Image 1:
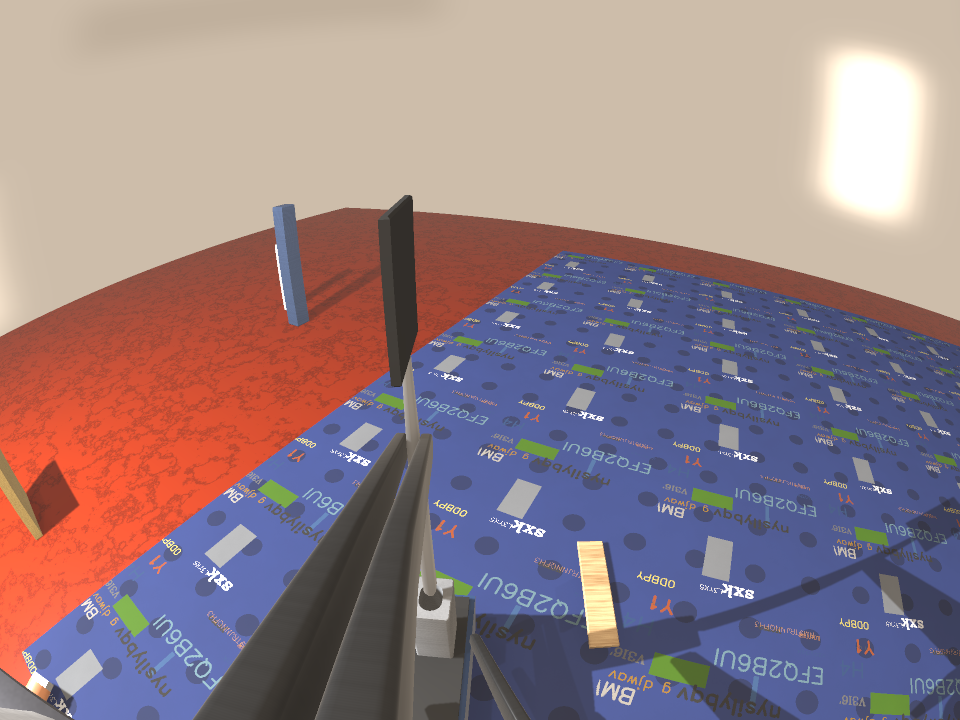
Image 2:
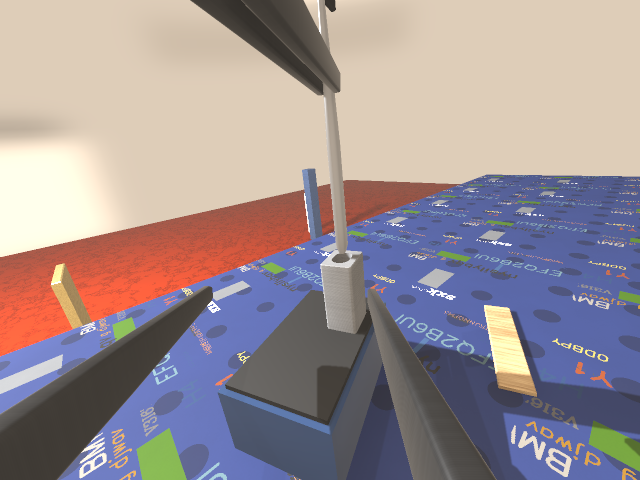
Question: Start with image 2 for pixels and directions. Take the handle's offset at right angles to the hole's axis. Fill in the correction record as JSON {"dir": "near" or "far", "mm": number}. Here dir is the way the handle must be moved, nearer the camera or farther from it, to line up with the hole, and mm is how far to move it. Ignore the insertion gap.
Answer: {"dir": "near", "mm": 1.4}
